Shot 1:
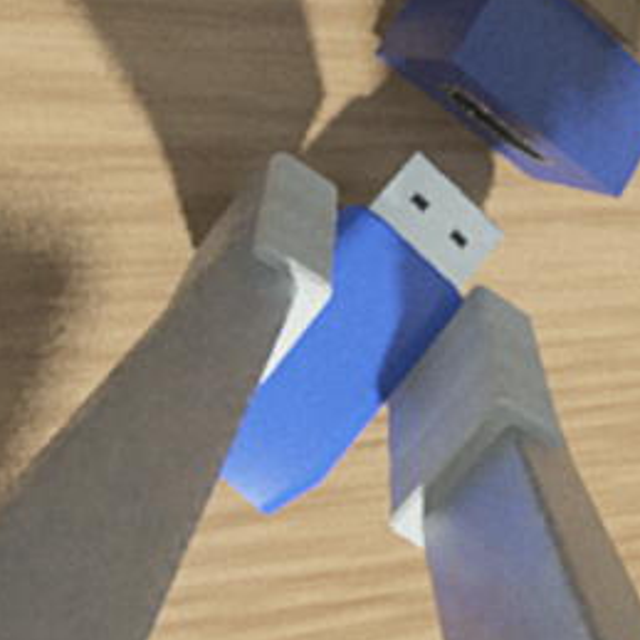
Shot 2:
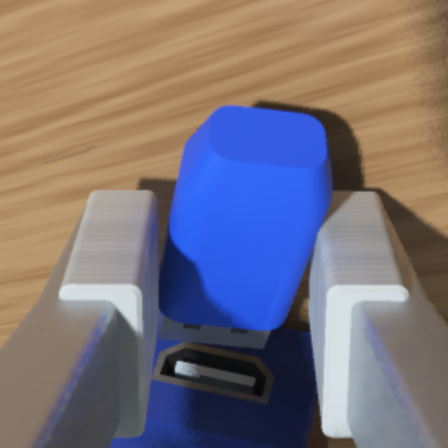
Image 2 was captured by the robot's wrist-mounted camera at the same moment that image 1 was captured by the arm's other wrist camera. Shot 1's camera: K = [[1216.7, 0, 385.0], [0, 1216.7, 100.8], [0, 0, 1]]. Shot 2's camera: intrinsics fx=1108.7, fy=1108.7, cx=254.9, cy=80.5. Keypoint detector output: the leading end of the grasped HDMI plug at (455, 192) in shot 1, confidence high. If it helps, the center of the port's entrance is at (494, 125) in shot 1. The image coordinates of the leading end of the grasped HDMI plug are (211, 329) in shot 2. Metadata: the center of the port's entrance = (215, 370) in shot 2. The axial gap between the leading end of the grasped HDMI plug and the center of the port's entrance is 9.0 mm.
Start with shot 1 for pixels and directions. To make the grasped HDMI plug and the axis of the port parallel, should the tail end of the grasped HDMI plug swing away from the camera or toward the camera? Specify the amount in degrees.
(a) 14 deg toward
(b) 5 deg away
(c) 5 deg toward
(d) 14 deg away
b
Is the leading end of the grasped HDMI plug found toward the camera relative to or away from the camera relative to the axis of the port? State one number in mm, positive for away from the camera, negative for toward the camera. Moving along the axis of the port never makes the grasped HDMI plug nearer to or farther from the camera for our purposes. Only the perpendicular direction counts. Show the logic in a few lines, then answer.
Shot 1: tip at (455, 192), port at (494, 125)
Shot 2: tip at (211, 329), port at (215, 370)
Let g be the gap along the axis, d the offset away from shot 1's camera, and s the offset to the right in shot 1
s ≈ 0.2 mm
In shot 1 it looks 8.9 mm out along the axis: 0.97 g + 0.23 d = 8.9
In shot 2 it looks 5.2 mm out along the axis: 0.52 g + 0.83 d - 0.22 s = 5.2
Solving: g = 9.0 mm, d = 0.7 mm
Final answer: 0.7
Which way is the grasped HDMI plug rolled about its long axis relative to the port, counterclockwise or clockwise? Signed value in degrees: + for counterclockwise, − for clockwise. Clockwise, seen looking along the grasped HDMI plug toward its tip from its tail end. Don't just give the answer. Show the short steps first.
Across its tip, its midline runs from (412, 151) to (498, 233)
Matched to the port, that would run from (418, 151) to (491, 231)
So it's rolled about 14° counterclockwise
Final answer: 14
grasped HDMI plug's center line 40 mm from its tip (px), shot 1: (222, 472)
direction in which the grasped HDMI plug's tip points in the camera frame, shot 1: [0.64, -0.72, 0.27]
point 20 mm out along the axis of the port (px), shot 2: (213, 285)
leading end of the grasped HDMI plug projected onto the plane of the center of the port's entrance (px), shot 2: (211, 366)
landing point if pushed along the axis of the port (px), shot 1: (495, 127)
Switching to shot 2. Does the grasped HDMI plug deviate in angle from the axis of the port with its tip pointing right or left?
left
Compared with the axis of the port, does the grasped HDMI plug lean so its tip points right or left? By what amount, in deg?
left, 9 deg
